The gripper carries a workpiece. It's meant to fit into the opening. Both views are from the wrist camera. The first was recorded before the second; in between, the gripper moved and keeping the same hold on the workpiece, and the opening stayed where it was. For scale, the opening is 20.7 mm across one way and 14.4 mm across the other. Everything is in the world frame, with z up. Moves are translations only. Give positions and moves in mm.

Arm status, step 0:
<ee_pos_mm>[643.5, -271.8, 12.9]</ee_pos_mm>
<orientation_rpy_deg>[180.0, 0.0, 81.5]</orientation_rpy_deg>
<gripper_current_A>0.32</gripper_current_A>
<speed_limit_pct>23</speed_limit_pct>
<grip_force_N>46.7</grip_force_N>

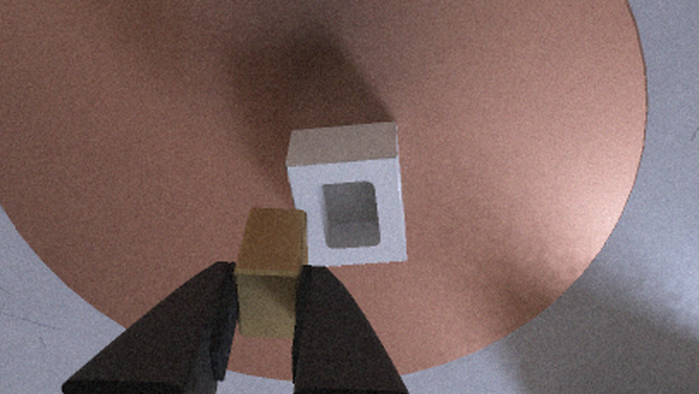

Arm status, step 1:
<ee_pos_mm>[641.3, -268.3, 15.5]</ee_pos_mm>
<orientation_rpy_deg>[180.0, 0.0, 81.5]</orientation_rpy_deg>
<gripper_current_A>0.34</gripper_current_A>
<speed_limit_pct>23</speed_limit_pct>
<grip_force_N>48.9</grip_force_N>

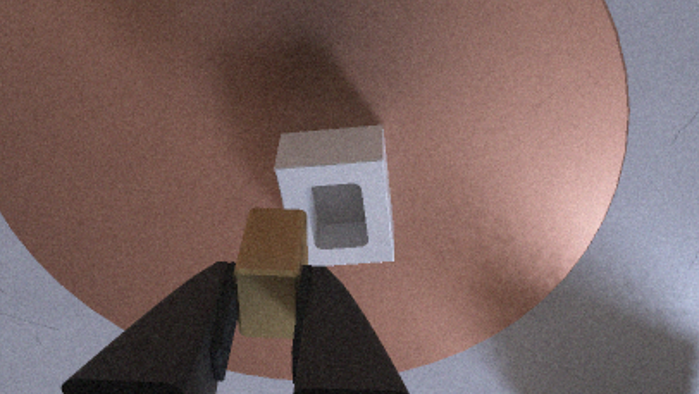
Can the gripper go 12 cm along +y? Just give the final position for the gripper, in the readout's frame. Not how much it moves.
[641.3, -148.3, 15.5]
